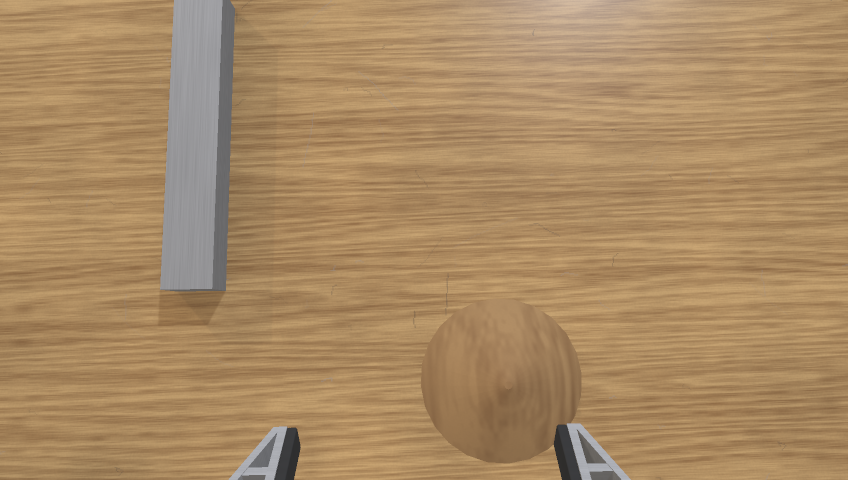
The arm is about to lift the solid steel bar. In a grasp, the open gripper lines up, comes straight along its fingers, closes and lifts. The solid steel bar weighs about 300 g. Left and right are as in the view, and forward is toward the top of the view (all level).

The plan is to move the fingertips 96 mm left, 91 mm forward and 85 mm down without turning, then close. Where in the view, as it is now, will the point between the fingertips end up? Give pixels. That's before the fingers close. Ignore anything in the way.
(193, 162)

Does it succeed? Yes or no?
Yes

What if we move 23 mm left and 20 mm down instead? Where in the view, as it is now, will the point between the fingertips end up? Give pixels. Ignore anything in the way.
(341, 420)

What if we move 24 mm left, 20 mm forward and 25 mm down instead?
(342, 346)

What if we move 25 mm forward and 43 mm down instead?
(426, 327)

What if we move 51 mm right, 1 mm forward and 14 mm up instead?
(662, 443)

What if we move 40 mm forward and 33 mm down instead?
(426, 276)

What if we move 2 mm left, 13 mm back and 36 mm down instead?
(420, 454)

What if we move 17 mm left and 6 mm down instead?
(359, 429)
